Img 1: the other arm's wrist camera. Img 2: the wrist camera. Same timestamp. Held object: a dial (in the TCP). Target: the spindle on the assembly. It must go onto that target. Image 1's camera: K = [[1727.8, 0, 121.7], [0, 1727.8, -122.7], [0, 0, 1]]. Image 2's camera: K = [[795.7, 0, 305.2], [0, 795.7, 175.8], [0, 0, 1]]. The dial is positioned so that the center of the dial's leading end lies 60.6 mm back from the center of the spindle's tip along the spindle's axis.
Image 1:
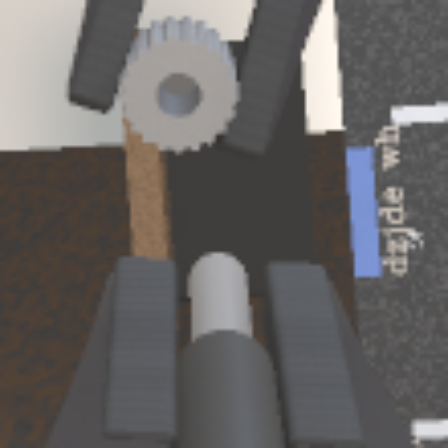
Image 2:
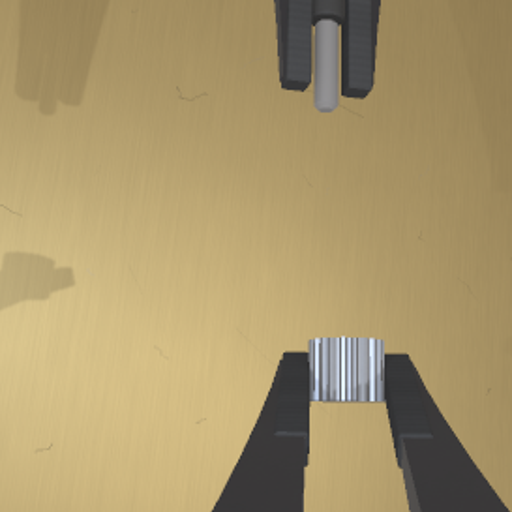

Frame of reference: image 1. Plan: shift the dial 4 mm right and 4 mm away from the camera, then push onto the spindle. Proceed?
Yes. It's already straight, so go ahead.
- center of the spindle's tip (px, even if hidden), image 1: (217, 275)
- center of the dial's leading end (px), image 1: (178, 95)
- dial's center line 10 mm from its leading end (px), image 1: (178, 77)
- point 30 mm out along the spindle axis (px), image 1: (211, 189)
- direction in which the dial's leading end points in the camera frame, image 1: [-0.03, 0.16, -0.99]
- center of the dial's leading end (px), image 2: (346, 340)
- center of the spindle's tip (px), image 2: (325, 110)
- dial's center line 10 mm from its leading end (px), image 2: (346, 383)
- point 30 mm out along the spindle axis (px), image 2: (325, 219)
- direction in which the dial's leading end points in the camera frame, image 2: [0.02, -0.96, 0.29]
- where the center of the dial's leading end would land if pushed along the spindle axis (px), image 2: (346, 106)
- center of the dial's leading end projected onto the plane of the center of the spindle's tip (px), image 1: (180, 240)
